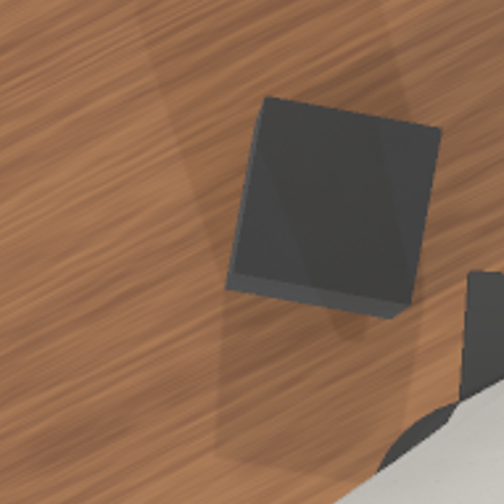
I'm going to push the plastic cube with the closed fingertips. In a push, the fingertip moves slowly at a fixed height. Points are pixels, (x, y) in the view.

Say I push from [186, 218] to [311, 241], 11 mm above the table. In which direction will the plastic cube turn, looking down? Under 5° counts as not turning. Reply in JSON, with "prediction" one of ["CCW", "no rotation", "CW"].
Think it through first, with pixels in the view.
In the view, it goes mostly right.
The center of mass is at [330, 211]. Projected to the push's height, it's at [325, 217].
The push's line passes below the center of mass.
Pushing right, below the center of mass, turns it counterclockwise.
Answer: {"prediction": "CCW"}
